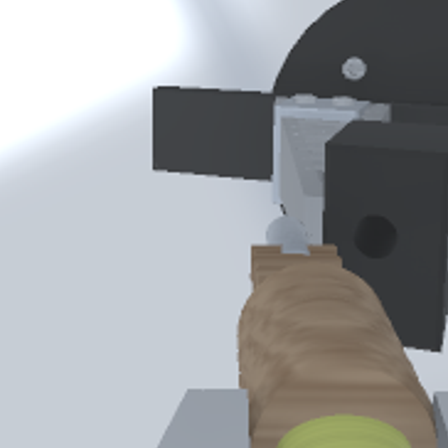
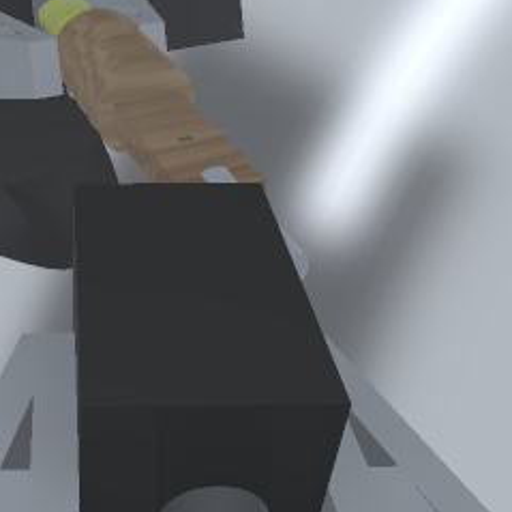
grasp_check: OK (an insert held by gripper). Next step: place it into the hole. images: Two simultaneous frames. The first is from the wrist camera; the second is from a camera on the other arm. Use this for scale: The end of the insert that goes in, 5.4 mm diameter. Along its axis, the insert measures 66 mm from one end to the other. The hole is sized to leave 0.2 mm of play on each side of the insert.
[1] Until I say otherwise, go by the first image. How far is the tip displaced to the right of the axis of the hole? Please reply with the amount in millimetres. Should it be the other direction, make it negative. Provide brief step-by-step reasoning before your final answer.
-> Tip at (286, 234), hole at (375, 236)
Gap along the axis ≈ 1.0 mm
Pushed straight in, it lands at (287, 232)
Its miss has a component of 87.6 px left
Scale that way ≈ 7.48 px/mm
Offset = 87.6 / 7.48 = 11.7 mm
Final answer: -11.7

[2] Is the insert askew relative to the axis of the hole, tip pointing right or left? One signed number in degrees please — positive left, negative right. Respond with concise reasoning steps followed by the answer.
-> Tip at (286, 234)
30 mm back along its center line: (310, 328)
If it were straight, that would be at (209, 322)
The difference has a component of 97.2 px right
At about 9.95 px/mm, that's 97.2 / 9.95 = 9.8 mm
Its tail end leans asin(9.8 / 30) = 19° that way, so its tip points left
Final answer: 19
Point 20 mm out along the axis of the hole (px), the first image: (347, 291)
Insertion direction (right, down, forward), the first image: [0.31, -0.10, 0.95]
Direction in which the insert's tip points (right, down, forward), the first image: [-0.02, -0.10, 0.99]
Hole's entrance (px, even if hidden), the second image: (167, 277)
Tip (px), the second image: (286, 274)
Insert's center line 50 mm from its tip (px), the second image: (95, 50)
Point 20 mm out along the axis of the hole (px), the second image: (145, 153)
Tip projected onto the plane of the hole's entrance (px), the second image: (289, 282)

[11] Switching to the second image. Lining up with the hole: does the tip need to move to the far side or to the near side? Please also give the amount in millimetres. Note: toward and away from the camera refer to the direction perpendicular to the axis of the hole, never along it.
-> Near side, 4.3 mm

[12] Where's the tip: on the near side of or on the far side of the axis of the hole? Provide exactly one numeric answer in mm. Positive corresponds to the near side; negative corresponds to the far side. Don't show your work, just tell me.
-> -4.3

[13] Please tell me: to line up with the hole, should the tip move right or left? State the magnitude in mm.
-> Left, 10.9 mm

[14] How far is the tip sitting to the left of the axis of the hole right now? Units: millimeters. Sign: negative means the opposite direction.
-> -10.9
